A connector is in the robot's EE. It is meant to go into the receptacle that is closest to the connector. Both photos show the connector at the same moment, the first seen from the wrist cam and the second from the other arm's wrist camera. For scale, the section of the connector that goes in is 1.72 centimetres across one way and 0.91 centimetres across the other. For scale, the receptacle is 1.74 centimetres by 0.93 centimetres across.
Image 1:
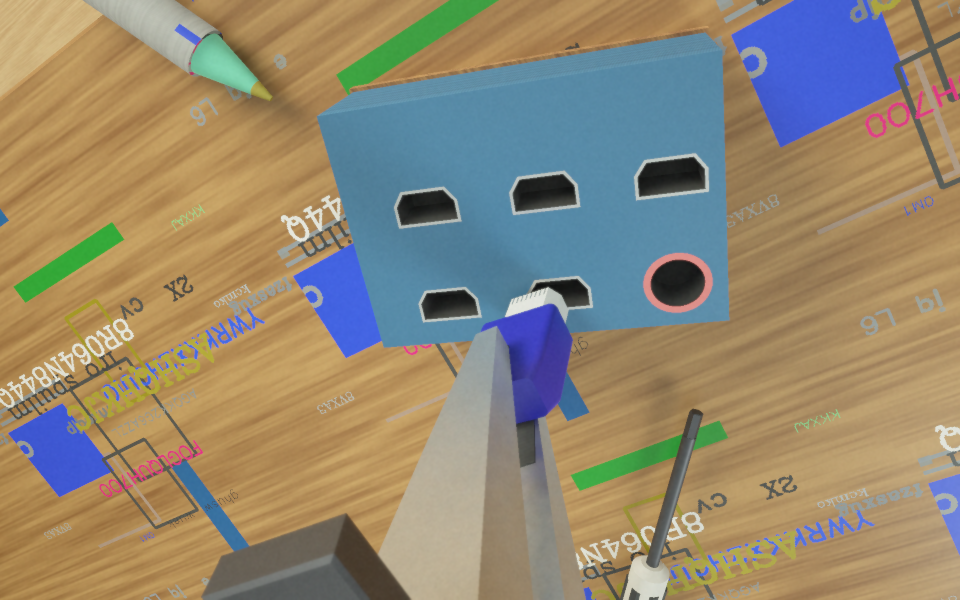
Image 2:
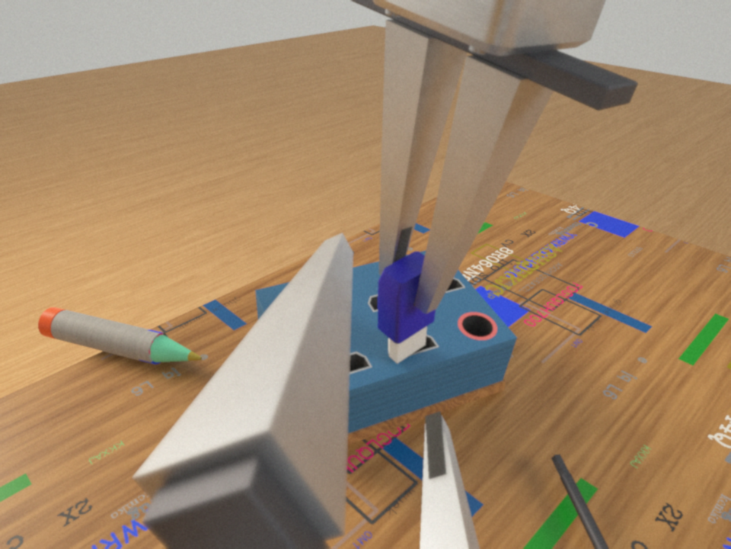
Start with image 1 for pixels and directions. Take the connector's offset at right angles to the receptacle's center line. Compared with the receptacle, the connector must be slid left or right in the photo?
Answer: Right

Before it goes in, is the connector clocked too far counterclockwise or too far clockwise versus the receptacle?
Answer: counterclockwise

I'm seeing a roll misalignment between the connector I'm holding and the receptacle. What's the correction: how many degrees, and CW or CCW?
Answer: 16° CW

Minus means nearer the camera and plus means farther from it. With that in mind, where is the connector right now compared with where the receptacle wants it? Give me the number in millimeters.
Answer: +3.9 mm

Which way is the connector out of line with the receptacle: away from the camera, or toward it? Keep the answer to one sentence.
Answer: It is out of line away from the camera.

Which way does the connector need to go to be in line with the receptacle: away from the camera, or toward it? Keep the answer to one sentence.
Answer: It needs to go toward the camera.

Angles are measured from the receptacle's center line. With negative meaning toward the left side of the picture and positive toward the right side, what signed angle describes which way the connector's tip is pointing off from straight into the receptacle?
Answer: +4°
